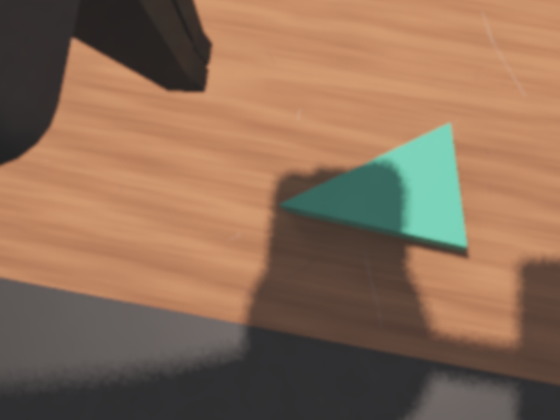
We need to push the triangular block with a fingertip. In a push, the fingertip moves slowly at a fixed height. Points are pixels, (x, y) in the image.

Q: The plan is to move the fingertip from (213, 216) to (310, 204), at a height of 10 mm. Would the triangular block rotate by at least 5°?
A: No.
